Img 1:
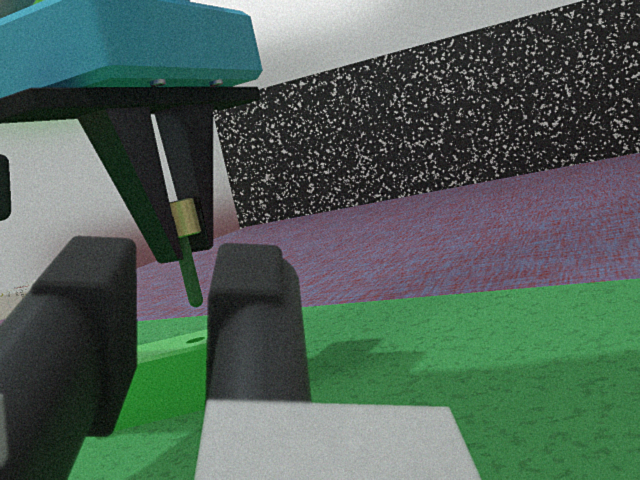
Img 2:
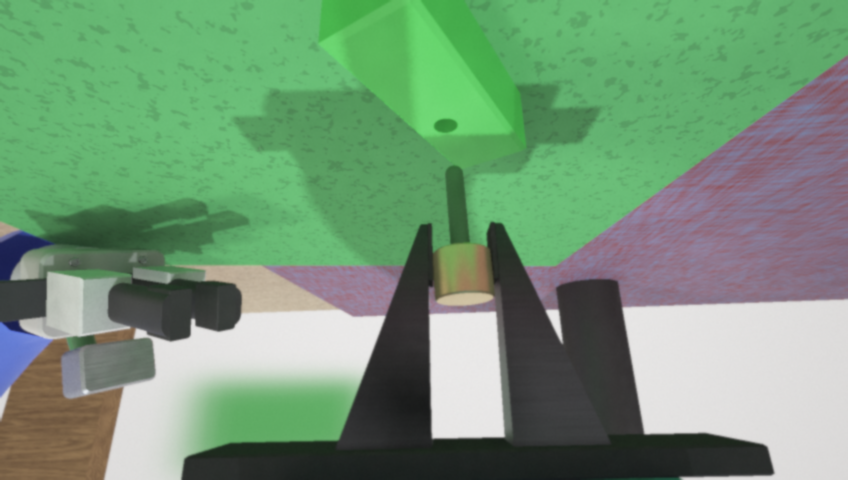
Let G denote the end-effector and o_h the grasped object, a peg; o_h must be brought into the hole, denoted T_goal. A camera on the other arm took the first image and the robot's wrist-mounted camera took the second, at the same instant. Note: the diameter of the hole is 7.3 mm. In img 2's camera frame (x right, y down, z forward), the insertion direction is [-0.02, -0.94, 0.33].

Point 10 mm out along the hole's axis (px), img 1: (188, 314)
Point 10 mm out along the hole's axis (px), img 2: (446, 155)
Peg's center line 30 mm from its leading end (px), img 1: (177, 227)

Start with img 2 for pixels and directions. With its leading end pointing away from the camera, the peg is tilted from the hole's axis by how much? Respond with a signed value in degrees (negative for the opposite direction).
2

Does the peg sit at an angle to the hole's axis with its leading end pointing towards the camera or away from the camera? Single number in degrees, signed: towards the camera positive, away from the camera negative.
-2
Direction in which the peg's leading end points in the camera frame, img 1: [0.23, 0.97, 0.07]
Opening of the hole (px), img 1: (195, 340)
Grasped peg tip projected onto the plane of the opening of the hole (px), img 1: (205, 337)
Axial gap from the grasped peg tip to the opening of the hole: 11.9 mm
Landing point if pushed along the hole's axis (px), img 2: (451, 131)

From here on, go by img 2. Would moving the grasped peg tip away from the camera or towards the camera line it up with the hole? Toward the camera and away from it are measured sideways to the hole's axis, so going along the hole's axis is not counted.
Towards

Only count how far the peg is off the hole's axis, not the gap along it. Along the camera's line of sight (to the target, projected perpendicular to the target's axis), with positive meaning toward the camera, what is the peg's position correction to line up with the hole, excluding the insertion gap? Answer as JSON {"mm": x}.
{"mm": 3.3}
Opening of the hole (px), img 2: (445, 125)

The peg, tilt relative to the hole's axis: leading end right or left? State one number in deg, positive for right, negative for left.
-2

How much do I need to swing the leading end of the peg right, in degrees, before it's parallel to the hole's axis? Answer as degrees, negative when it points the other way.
2
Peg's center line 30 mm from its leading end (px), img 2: (461, 264)

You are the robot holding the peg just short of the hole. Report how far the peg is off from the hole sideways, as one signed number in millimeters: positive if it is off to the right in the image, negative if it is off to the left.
+1.8 mm

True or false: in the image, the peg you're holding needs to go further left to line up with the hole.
True
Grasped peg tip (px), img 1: (197, 307)
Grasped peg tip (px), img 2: (453, 166)

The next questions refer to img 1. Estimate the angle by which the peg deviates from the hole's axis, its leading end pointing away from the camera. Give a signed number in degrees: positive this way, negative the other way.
-3

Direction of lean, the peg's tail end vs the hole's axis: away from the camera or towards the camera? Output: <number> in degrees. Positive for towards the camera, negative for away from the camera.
-3
